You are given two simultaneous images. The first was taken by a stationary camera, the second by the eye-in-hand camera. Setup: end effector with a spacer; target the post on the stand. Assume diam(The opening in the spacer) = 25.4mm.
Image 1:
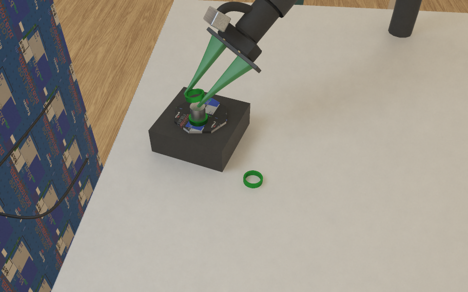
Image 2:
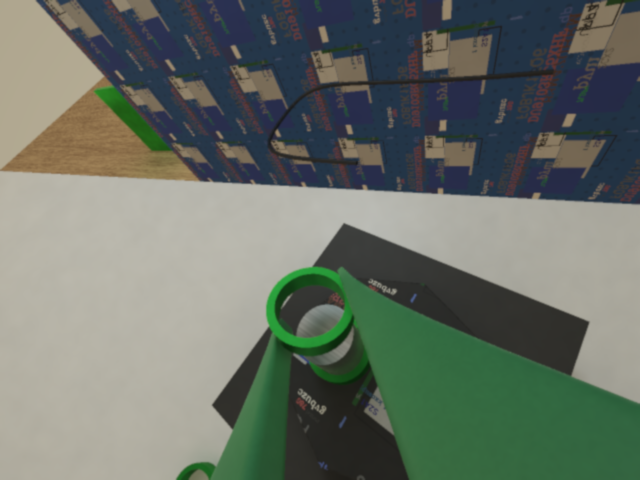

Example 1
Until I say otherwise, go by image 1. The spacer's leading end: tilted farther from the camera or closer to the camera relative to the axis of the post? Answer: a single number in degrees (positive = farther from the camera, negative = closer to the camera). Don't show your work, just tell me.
-9.9
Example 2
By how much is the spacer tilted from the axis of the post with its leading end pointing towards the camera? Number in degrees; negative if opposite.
9.9
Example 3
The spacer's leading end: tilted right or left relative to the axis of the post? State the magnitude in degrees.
Right, 8.7°
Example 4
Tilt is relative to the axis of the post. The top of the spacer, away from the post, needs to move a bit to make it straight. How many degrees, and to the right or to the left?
8.7° to the right
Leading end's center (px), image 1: (195, 98)
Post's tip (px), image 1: (197, 106)
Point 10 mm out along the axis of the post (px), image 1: (197, 101)
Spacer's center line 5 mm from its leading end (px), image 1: (194, 95)
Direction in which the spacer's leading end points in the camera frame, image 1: [0.16, 0.81, 0.57]
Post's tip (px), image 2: (324, 333)
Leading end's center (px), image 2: (312, 314)
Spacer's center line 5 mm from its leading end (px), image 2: (310, 307)
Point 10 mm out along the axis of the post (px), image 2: (316, 326)
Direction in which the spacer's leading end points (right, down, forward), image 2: [0.11, 0.65, 0.75]
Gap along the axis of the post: 16.8 mm
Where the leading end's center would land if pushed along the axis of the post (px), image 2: (325, 327)
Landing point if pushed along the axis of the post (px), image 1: (196, 106)
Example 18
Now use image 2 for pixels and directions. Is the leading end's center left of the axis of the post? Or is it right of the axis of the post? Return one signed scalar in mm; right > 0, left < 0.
0.6
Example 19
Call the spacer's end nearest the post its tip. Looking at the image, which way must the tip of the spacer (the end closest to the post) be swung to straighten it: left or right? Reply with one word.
right
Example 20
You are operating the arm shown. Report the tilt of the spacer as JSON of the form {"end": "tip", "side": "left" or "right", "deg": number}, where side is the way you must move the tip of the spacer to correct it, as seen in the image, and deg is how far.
{"end": "tip", "side": "right", "deg": 11.1}
